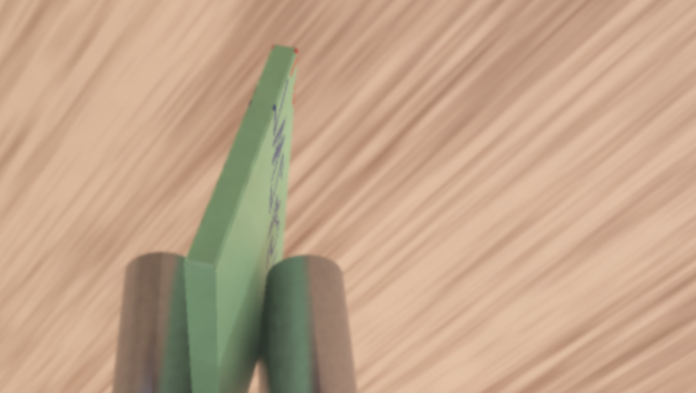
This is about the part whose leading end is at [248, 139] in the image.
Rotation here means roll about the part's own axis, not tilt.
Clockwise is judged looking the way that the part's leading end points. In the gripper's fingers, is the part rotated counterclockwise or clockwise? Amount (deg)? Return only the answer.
16° counterclockwise
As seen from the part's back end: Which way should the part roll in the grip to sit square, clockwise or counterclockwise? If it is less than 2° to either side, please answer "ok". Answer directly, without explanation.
Clockwise
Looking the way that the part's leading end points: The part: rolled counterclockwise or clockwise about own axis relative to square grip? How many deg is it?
16° counterclockwise
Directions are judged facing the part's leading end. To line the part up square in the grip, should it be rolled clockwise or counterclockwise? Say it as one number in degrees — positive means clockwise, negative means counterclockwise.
-16
